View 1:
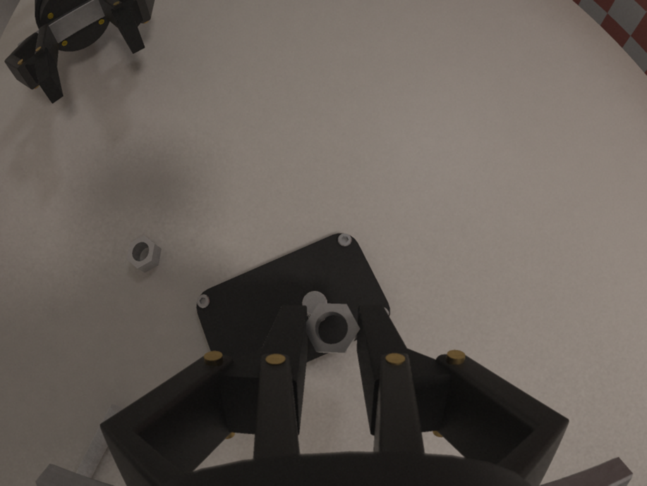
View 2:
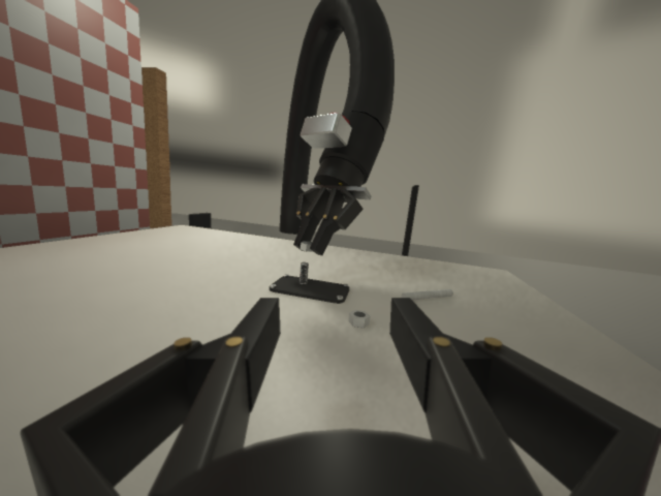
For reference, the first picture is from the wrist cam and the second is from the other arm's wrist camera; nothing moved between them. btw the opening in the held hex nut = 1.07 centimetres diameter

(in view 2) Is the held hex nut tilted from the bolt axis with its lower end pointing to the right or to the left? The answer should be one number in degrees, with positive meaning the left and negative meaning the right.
3.3
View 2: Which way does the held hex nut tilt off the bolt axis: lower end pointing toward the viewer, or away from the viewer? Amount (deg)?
Away, 2.8 deg
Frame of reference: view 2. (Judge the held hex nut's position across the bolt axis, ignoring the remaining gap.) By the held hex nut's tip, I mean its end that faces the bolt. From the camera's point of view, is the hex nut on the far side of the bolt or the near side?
The far side
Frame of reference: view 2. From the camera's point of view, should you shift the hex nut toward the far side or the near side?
The near side
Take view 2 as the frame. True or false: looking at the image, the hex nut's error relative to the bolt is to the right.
True
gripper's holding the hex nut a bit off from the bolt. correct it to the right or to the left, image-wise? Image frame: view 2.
to the left
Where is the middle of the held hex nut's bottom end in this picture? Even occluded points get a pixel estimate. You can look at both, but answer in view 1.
(333, 330)
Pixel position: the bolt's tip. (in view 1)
(314, 302)
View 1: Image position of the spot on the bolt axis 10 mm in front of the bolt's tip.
(312, 298)
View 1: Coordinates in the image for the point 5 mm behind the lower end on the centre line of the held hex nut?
(332, 328)
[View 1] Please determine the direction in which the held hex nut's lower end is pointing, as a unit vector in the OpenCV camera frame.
[0.10, 0.34, 0.93]
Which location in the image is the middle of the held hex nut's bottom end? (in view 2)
(307, 249)
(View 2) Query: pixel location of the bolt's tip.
(304, 263)
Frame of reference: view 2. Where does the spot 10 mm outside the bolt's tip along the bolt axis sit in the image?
(305, 254)
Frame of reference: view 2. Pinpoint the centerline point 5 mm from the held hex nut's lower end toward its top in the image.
(308, 245)
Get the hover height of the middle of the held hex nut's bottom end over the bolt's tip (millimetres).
12.7 mm
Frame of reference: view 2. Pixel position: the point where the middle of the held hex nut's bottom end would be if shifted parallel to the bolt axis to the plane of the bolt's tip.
(306, 260)
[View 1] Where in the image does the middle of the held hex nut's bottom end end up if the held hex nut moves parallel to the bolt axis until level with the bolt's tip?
(333, 333)
